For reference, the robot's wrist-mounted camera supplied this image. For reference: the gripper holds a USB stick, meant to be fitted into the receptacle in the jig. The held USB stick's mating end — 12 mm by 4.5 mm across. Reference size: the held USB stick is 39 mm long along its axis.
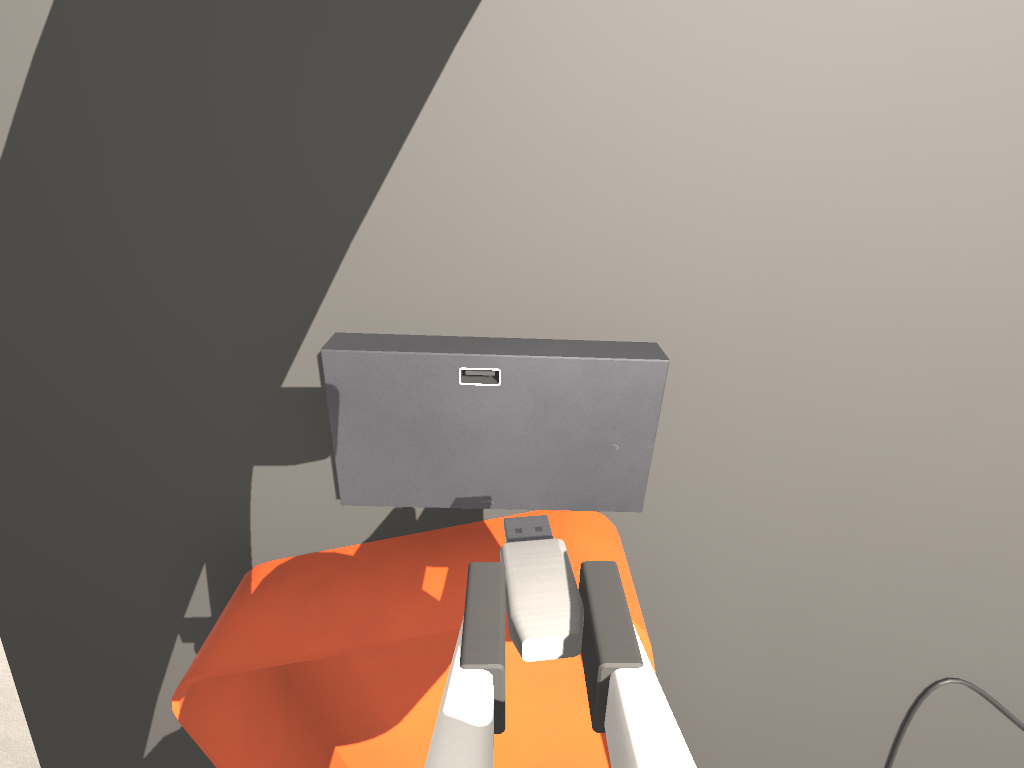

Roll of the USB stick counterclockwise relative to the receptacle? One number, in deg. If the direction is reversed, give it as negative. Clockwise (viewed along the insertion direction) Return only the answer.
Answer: 2

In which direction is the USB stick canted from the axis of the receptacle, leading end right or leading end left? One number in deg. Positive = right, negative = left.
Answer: -6

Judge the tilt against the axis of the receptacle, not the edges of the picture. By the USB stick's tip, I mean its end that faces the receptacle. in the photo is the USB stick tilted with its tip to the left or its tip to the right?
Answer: left

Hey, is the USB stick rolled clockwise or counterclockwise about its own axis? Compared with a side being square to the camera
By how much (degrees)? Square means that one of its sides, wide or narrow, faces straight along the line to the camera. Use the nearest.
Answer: 10 deg clockwise

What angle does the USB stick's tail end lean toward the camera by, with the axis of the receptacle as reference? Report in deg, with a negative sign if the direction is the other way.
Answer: 0

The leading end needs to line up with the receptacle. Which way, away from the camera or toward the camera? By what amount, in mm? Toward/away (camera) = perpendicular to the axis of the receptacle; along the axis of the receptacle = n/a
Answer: 26.1 mm toward

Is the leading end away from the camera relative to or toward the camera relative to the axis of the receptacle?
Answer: away

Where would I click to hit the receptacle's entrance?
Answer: (480, 376)

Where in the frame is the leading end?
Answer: (525, 522)

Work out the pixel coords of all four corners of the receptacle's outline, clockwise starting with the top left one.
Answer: (460, 369), (499, 370), (499, 384), (460, 383)

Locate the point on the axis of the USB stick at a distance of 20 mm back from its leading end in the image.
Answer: (537, 577)

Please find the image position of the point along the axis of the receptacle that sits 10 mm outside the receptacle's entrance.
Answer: (478, 390)

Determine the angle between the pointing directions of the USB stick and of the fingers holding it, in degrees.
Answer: 6

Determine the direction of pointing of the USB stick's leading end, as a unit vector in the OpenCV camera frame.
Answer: [-0.12, -0.43, 0.90]

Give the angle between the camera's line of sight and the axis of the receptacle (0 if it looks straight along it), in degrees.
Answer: 25

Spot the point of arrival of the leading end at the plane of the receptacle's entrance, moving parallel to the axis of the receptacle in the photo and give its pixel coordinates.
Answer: (521, 446)
